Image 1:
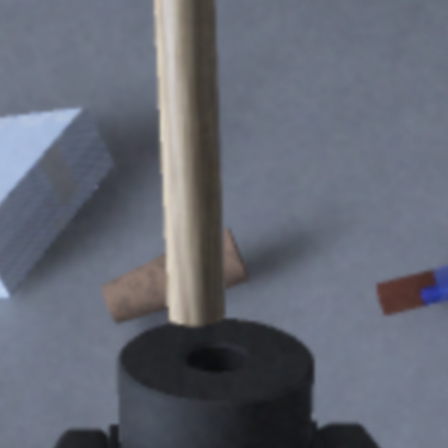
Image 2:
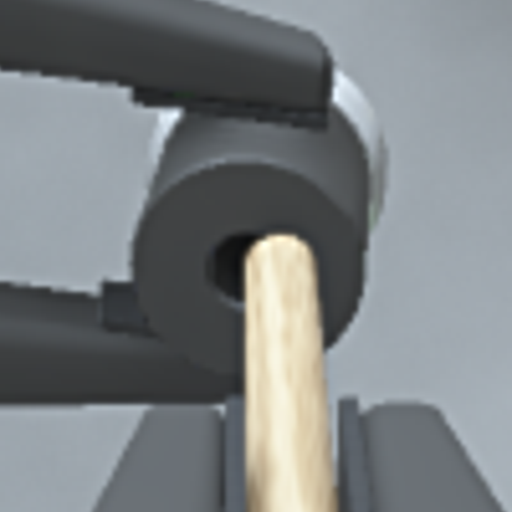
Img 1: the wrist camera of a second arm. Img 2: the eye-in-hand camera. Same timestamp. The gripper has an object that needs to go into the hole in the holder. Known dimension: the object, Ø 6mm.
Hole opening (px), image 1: [215, 356]
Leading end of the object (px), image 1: [197, 315]
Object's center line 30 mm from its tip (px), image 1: [186, 32]
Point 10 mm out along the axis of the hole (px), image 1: [216, 268]
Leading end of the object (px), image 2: [280, 269]
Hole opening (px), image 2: [246, 270]
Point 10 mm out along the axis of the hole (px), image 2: [238, 311]
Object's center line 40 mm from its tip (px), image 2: [290, 458]
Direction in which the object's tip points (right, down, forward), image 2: [0.04, -0.38, 0.93]
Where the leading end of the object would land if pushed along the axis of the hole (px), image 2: [282, 255]
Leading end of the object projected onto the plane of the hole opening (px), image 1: [197, 345]
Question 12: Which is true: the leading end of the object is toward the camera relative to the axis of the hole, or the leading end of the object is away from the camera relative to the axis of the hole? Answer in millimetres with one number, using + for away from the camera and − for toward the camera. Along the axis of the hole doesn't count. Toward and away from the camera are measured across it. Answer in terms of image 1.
+2.8
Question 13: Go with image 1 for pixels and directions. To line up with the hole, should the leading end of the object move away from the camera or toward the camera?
Toward
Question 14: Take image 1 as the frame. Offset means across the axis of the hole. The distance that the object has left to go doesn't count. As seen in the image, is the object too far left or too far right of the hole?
Too far left
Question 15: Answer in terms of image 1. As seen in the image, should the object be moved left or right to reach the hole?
Right
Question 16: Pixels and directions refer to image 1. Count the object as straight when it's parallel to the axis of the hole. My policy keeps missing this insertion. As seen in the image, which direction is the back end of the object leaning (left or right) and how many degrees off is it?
Left, 1.9 degrees
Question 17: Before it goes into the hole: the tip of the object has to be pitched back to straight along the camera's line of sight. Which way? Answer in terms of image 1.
Away from the lens
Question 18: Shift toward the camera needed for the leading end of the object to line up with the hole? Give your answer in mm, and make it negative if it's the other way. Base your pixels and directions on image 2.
-1.9
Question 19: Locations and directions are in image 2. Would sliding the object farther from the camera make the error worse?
No
